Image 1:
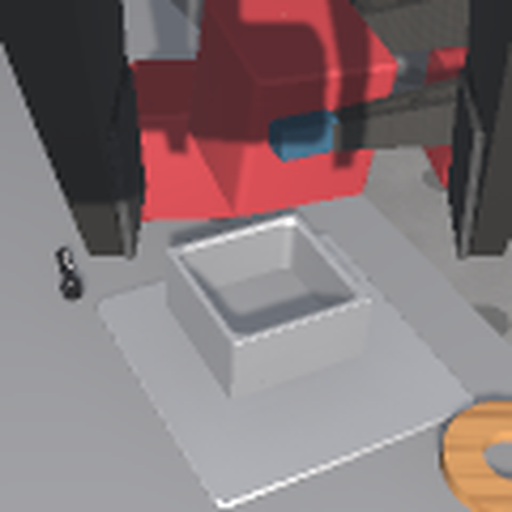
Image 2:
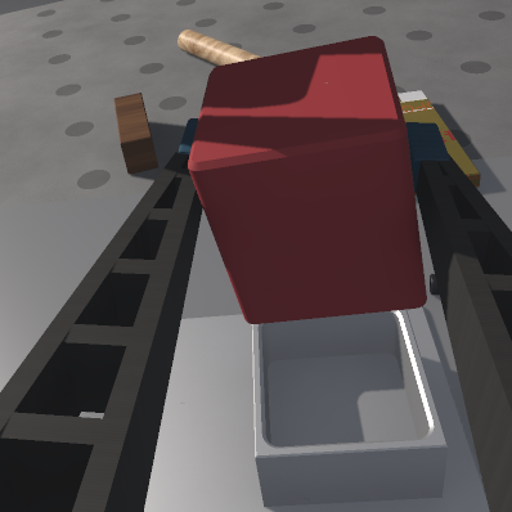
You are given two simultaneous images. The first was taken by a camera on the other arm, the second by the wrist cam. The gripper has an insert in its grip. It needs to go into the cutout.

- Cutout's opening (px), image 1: (267, 273)
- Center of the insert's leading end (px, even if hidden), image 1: (273, 160)
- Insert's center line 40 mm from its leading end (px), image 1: (296, 48)
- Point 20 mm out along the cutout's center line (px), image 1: (271, 223)
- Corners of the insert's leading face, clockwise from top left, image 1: (189, 128), (306, 111), (360, 193), (236, 217)
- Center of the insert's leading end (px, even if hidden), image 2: (329, 253)
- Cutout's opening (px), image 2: (337, 370)
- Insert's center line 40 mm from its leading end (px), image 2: (298, 120)
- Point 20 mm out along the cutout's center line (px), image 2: (335, 322)
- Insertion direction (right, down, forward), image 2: [0.13, 0.83, 0.54]
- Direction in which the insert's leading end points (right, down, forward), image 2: [0.26, 0.80, 0.55]
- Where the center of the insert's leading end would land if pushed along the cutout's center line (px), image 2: (335, 367)
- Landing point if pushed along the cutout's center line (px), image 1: (264, 274)

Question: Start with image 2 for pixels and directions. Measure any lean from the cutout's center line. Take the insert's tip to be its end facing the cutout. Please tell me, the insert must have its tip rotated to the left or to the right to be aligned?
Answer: To the left.

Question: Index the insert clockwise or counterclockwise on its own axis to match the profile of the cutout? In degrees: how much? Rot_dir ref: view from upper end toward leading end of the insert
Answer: Counterclockwise, 5 deg

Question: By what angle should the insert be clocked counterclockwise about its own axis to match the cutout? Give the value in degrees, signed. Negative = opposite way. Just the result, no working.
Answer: +5

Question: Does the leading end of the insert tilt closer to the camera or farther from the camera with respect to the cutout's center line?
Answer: Farther

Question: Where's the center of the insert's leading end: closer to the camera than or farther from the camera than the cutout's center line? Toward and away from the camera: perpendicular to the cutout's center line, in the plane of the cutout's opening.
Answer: Farther

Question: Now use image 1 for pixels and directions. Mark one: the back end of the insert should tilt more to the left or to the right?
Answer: left

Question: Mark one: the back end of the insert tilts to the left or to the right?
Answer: right

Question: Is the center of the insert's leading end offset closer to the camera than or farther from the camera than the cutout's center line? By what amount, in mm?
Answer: Closer, 0.9 mm
